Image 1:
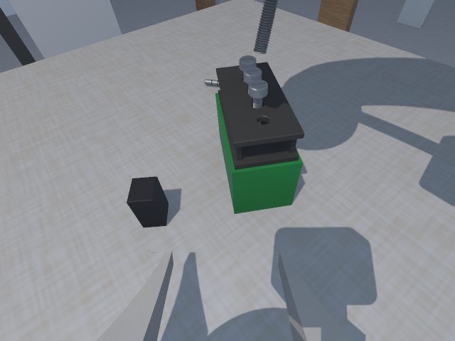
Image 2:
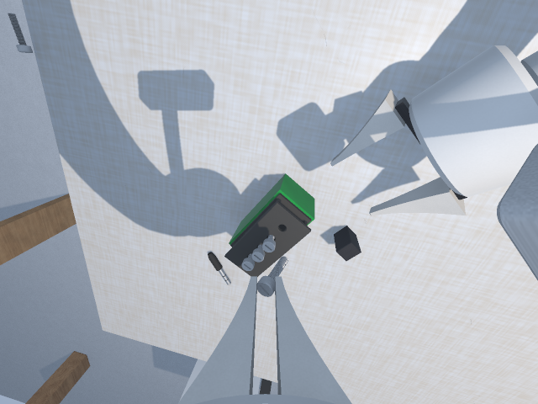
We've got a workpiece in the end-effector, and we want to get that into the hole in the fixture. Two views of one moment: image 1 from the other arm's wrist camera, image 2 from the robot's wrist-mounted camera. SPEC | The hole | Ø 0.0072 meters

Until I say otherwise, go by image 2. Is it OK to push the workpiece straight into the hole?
No. Tilt the workpiece's back end 15.9° to the right, pivoting on its tip. Shift the workpiece 6.8 mm to the left and 1.2 mm further from the camera. Then push it straight in.
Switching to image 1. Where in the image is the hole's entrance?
(263, 119)
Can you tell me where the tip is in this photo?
(259, 52)
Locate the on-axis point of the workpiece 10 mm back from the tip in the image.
(265, 26)
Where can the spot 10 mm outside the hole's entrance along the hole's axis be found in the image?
(264, 105)
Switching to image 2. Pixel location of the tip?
(284, 259)
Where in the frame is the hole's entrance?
(282, 228)
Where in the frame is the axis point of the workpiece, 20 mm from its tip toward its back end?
(272, 276)
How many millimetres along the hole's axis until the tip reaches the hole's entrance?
42.2 mm
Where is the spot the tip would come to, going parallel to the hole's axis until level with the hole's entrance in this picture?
(289, 228)
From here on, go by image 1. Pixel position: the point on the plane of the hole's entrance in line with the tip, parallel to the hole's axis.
(256, 126)
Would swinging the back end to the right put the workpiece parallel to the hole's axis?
no
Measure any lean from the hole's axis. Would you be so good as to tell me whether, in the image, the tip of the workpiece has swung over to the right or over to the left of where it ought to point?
It has swung 10.7° over to the left.
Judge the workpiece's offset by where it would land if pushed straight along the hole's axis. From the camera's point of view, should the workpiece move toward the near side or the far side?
Toward the far side.
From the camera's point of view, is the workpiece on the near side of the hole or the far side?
The near side.
